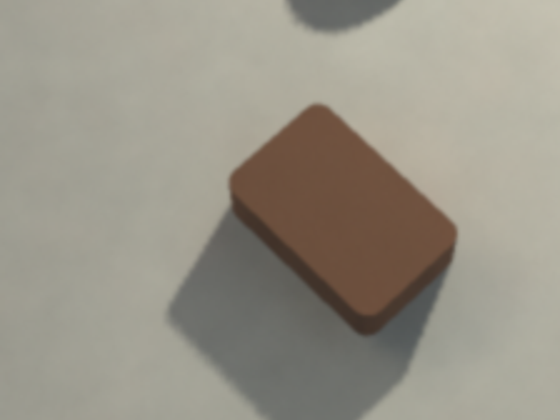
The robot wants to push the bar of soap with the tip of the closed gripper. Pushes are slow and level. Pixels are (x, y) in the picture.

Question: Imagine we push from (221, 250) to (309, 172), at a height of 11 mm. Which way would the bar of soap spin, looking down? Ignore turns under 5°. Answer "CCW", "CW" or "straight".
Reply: CW
